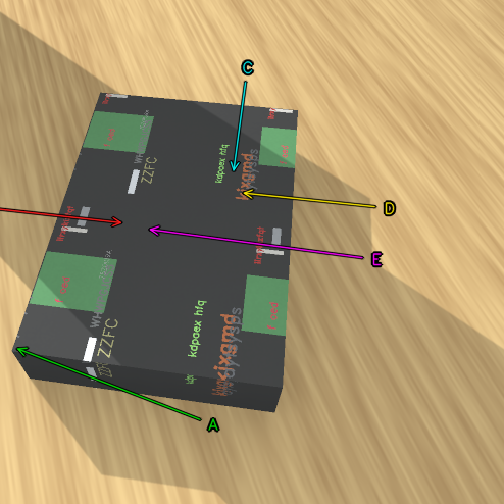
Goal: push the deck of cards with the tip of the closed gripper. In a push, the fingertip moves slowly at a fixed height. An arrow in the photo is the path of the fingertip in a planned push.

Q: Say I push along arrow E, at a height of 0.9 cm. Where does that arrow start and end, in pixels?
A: From (362, 257) to (150, 229)

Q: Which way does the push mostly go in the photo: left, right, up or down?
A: left

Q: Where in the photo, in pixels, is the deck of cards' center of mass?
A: (176, 231)

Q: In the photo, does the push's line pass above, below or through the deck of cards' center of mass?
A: Through it

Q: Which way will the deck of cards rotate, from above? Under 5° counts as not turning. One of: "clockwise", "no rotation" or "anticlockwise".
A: no rotation
